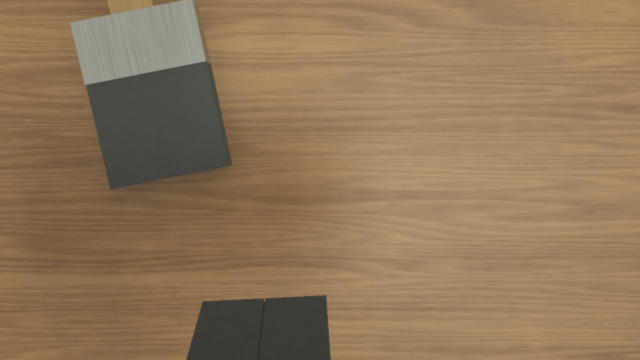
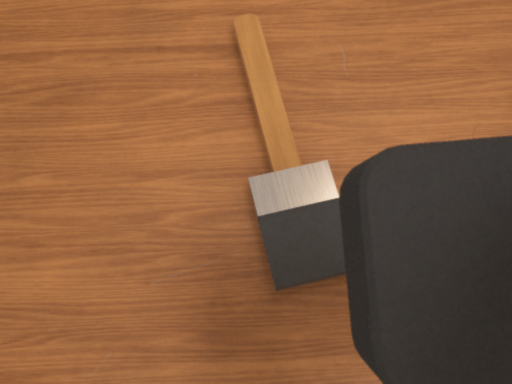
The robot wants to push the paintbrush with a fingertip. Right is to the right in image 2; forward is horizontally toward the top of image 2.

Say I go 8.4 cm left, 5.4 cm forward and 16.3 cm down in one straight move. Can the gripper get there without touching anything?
No
